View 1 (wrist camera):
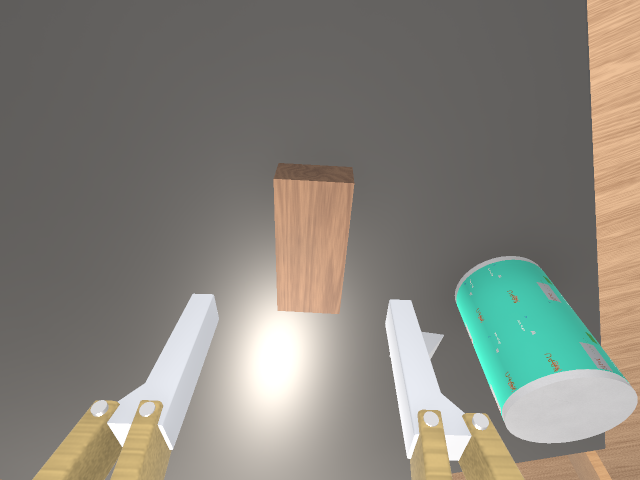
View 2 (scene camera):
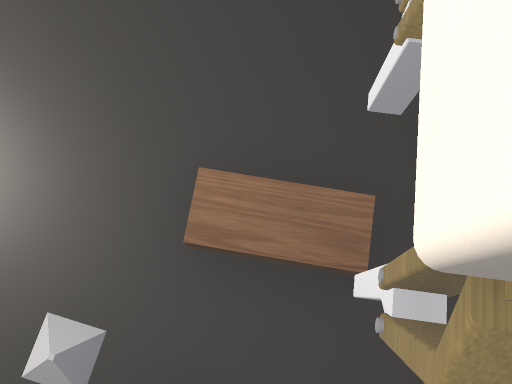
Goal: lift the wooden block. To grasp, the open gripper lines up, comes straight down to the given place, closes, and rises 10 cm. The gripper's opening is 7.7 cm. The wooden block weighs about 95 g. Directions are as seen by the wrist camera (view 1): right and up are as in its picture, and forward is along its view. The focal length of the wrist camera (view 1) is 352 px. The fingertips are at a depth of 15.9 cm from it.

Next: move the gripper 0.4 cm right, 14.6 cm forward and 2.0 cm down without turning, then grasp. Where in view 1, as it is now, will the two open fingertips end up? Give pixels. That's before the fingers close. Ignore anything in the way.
(270, 298) and (359, 301)

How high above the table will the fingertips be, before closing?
1.0 cm

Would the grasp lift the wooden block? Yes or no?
Yes

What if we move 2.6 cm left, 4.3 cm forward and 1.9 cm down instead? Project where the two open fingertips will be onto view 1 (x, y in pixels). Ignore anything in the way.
(193, 326) and (327, 330)

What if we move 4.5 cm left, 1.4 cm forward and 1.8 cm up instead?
(133, 265) and (289, 269)
